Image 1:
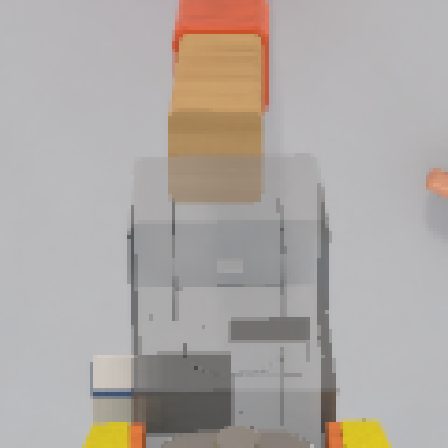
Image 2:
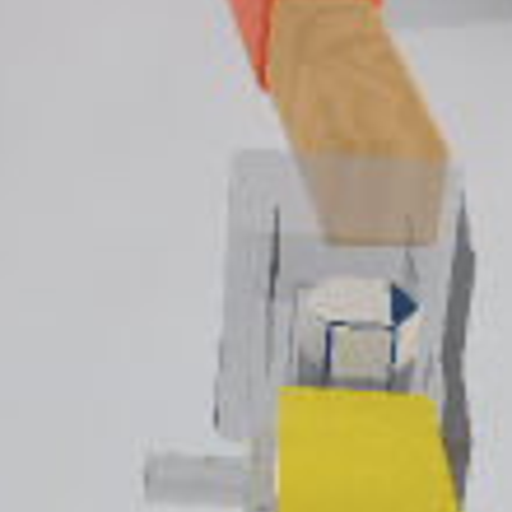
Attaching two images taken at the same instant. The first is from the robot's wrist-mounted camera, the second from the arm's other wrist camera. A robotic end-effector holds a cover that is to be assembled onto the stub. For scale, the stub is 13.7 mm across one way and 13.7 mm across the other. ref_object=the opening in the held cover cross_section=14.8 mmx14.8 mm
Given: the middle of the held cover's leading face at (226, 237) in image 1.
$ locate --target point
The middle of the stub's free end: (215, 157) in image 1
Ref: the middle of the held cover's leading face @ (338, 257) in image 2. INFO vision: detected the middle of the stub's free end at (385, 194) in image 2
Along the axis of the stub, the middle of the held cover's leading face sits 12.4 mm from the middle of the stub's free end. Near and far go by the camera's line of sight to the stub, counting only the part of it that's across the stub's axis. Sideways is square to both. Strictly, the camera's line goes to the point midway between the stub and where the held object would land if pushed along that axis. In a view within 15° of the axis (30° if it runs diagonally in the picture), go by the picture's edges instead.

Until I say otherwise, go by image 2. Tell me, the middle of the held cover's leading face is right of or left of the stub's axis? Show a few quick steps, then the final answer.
Leading end at (338, 257), stub at (385, 194)
Gap along the axis ≈ 12.4 mm
Pushed straight on, it lands at (319, 208)
Its miss has a component of 66.3 px left
Scale that way ≈ 8.65 px/mm
Offset = 66.3 / 8.65 = 7.7 mm
Answer: Left

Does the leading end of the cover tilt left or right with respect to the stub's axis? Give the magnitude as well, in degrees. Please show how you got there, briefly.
Leading end at (338, 257)
20 mm back along its center line: (342, 349)
If it were straight, that would be at (371, 345)
The difference has a component of 28.7 px left
At about 9.67 px/mm, that's 28.7 / 9.67 = 3.0 mm
Its back end leans asin(3.0 / 20) = 9° that way, so its leading end points right
Answer: Right, 9 degrees
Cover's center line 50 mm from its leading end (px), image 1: (234, 445)
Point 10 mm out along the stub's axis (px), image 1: (213, 179)
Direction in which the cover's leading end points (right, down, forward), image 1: [0.00, -0.54, 0.84]
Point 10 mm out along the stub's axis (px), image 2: (402, 233)
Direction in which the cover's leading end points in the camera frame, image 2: [0.00, -0.54, 0.84]
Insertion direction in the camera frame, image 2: [-0.15, -0.52, 0.84]
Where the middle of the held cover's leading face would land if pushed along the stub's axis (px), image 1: (227, 208)
